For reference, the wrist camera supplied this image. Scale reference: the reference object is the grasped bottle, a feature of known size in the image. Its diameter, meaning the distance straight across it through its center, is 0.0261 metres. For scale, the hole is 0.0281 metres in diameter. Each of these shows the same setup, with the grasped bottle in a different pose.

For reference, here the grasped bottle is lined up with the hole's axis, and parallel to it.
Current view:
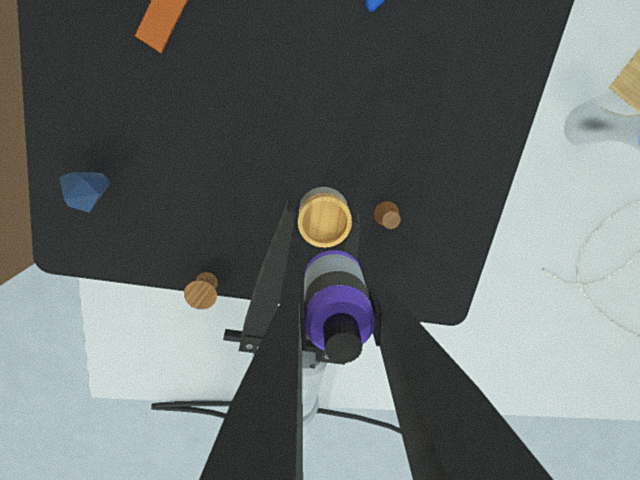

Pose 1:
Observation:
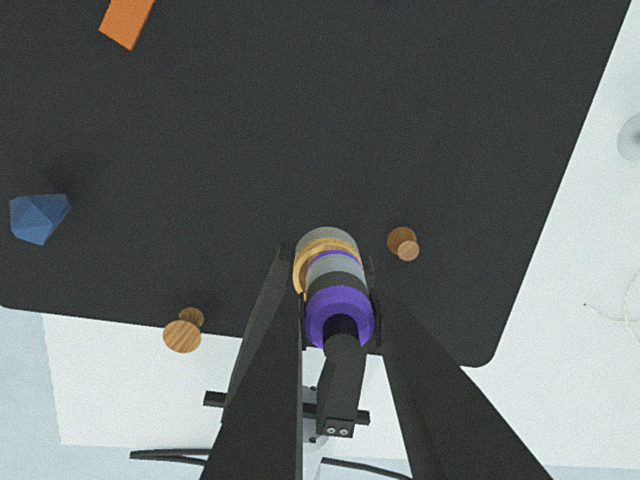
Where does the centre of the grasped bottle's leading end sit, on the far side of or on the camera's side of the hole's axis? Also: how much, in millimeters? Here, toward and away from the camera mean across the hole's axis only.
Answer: camera's side, 2 mm
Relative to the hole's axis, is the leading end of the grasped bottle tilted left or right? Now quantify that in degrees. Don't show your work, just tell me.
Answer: right, 1°

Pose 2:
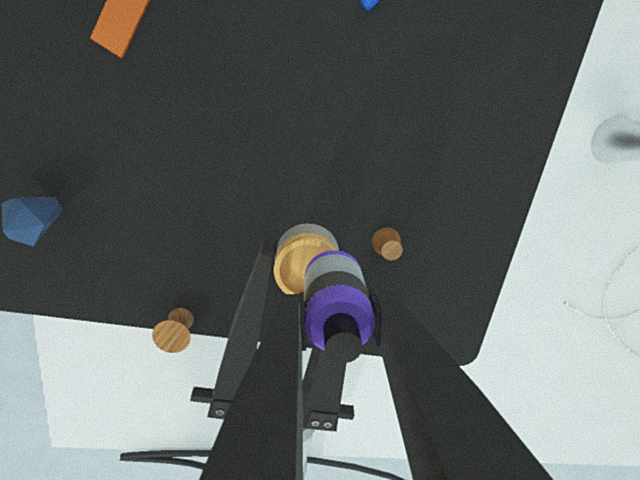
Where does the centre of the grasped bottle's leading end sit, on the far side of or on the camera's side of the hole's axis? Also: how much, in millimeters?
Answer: camera's side, 2 mm

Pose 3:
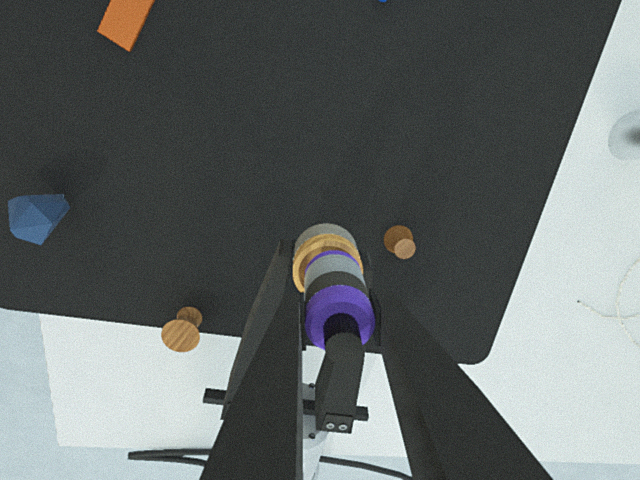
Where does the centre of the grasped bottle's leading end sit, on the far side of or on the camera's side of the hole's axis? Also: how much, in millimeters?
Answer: camera's side, 1 mm
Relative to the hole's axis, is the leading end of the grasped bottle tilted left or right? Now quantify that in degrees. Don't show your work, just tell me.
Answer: 0°

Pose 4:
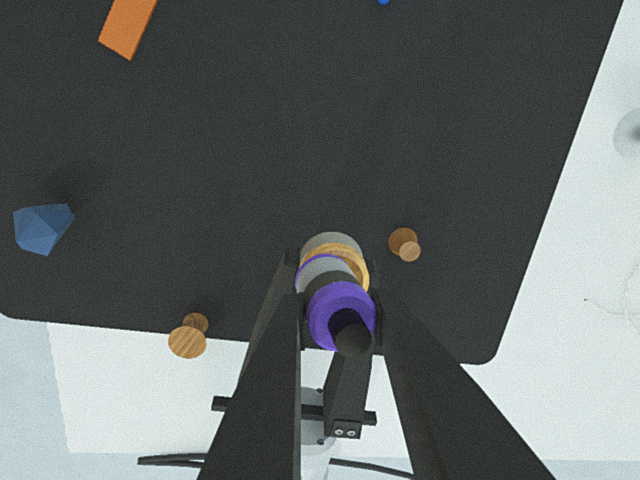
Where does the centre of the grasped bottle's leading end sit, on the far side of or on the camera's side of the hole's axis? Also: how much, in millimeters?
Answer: camera's side, 4 mm
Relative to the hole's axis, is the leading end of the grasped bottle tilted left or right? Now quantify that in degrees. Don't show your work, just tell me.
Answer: left, 9°
